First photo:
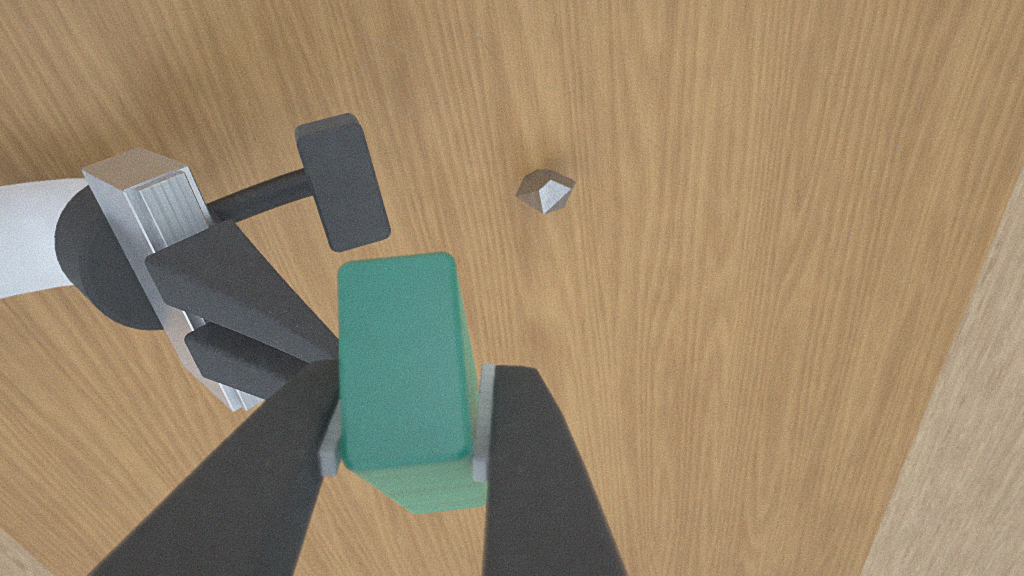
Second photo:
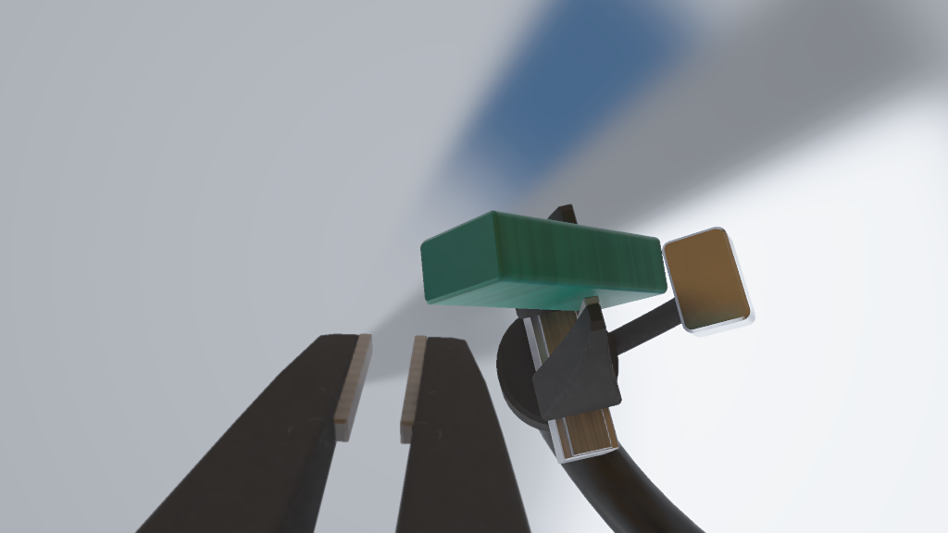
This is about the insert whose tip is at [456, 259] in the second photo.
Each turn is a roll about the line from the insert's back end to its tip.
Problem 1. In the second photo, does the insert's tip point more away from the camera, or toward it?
Toward
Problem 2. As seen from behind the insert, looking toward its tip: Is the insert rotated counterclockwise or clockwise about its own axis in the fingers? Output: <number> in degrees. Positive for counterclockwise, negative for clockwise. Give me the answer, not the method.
8
